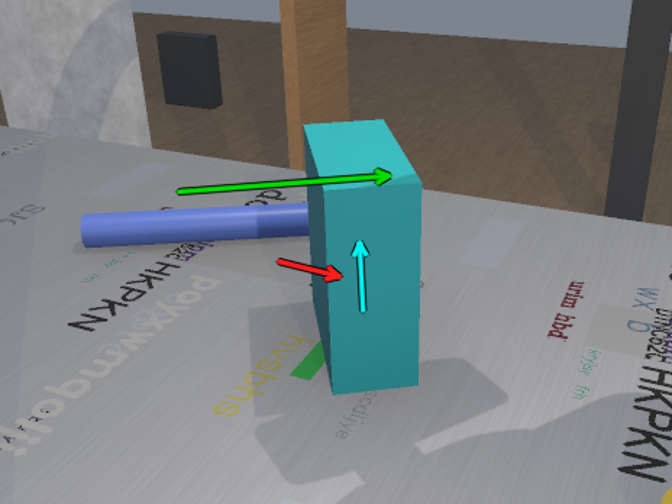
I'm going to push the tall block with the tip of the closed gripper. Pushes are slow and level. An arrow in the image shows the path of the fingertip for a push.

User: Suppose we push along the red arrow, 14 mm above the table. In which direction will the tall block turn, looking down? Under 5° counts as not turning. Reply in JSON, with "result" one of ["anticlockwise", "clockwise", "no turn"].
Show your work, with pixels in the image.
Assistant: The push goes from (279, 261) to (339, 276).
In the image, it goes mostly right.
The center of mass is at (359, 250). Projected to the push's height, it's at (360, 307).
The push's line passes above the center of mass.
Pushing right, above the center of mass, turns it clockwise.
Answer: {"result": "clockwise"}
